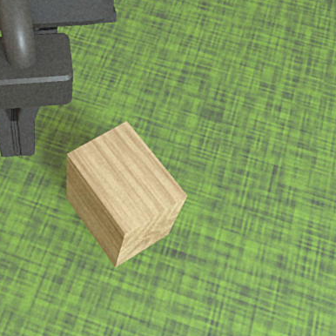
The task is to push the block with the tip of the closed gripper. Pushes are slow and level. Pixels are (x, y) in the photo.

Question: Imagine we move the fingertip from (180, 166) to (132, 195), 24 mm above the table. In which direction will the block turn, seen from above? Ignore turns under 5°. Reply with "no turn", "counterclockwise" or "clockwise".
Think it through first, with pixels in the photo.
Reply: In the photo, it goes mostly left.
The center of mass is at (120, 196). Projected to the push's height, it's at (119, 202).
The push's line passes through the center of mass.
Pushing left, through the center of mass, slides it with almost no turn.
Answer: no turn
